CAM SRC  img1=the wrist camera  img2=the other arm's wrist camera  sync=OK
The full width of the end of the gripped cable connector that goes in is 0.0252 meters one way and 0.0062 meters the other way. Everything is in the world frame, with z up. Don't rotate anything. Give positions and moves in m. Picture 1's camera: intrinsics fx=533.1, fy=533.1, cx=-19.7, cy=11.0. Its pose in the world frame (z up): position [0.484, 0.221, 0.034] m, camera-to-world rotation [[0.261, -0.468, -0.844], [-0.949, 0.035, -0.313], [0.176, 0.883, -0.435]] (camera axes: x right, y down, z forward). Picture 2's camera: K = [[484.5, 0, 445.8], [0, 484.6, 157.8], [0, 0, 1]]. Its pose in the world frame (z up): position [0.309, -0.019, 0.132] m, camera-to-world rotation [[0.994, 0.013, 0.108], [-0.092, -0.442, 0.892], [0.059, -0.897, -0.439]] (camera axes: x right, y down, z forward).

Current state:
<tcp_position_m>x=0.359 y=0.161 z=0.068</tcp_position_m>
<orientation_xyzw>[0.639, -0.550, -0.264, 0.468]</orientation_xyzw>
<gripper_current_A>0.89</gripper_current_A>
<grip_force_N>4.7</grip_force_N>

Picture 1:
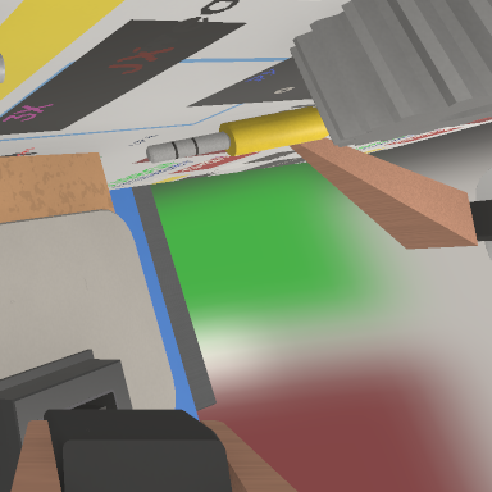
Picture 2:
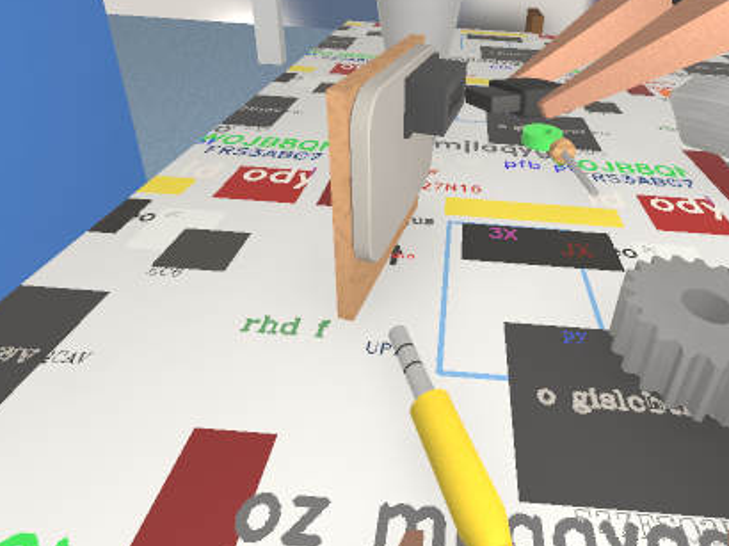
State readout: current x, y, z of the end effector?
x=0.359 y=0.161 z=0.068
